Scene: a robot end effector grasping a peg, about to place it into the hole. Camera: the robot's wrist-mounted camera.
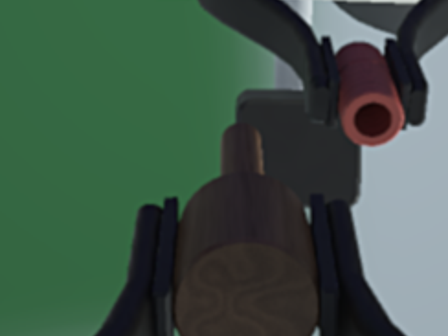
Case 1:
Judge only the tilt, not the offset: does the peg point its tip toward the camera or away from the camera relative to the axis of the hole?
away
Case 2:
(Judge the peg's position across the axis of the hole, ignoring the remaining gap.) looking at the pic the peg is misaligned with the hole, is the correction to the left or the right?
to the right
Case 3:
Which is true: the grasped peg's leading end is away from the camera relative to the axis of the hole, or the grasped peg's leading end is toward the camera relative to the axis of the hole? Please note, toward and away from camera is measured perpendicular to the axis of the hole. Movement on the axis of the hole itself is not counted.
toward
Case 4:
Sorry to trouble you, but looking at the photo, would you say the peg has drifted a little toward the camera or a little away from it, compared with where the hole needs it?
toward
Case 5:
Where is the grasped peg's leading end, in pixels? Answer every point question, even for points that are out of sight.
(240, 141)
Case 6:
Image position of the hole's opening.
(372, 119)
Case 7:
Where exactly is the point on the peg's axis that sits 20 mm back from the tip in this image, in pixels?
(242, 195)
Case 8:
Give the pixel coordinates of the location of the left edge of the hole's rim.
(353, 122)
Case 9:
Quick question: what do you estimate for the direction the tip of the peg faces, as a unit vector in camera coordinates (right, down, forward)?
[-0.03, -0.19, 0.98]
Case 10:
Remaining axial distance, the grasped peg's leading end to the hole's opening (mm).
12.2 mm
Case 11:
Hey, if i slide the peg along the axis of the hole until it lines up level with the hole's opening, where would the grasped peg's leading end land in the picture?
(240, 107)
